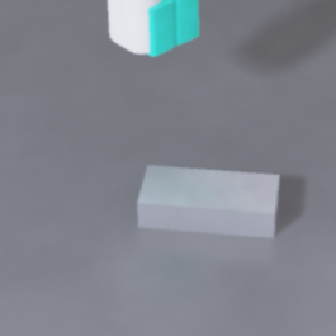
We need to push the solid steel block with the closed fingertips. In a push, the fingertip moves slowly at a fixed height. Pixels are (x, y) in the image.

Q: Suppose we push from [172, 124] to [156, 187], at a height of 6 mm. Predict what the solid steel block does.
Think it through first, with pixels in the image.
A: In the image, it goes mostly down.
The center of mass is at [209, 201].
The push's line passes left of the center of mass.
Pushing down, left of the center of mass, turns it counterclockwise.
Answer: It slides, and turns counterclockwise by about 40° (seen from above).
